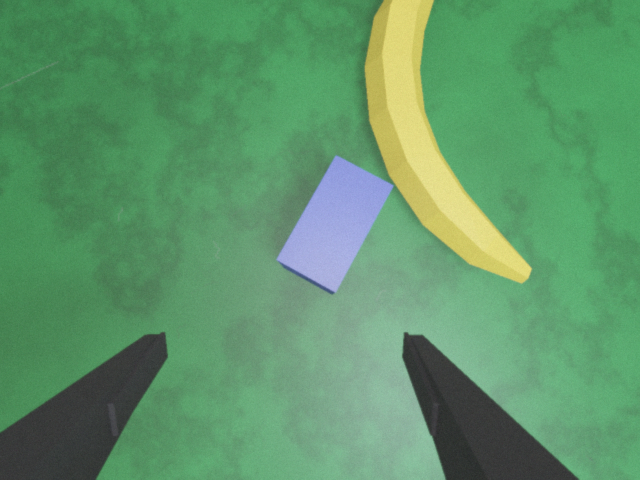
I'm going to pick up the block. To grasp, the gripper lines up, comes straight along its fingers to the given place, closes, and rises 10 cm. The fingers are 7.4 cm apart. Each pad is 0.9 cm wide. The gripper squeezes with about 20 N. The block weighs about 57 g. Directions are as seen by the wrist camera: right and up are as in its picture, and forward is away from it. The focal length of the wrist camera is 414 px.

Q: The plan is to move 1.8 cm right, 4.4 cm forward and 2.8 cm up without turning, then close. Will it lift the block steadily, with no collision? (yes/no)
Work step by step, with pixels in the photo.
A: Open fingertips: (249, 251) and (425, 251)
Their height above the table: 4.6 cm
Way in: clear.
Between the pads: nothing. They close 0.4 cm short of it.
Answer: no

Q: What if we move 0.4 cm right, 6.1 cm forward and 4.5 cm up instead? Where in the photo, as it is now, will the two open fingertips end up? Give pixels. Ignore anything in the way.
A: (224, 213) and (384, 214)

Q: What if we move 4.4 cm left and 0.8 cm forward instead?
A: (44, 338) and (266, 338)

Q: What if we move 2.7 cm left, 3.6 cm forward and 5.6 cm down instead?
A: (132, 460) and (316, 460)
